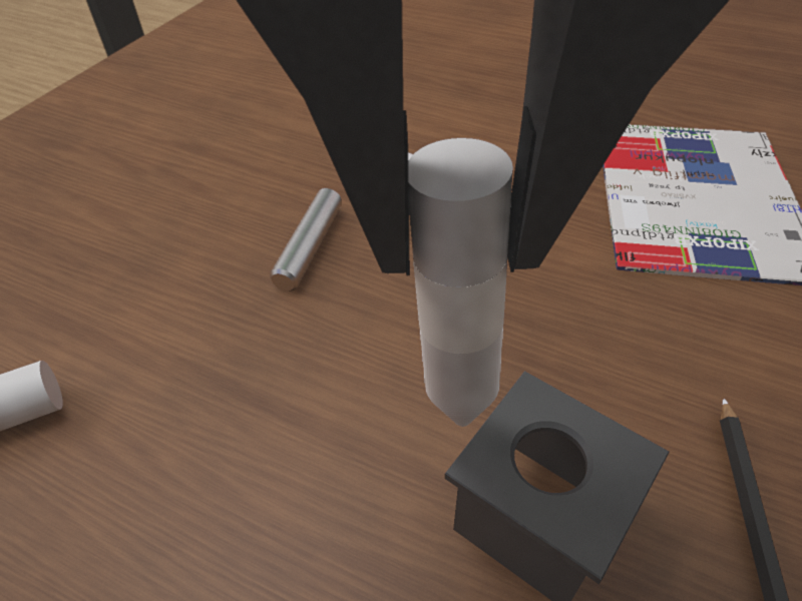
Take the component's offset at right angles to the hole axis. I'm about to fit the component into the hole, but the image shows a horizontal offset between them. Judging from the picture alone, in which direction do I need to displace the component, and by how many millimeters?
Right, 26.5 mm.
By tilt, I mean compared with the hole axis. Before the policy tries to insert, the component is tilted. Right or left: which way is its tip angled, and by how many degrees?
Right, 4 degrees
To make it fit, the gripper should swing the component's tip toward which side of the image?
Left
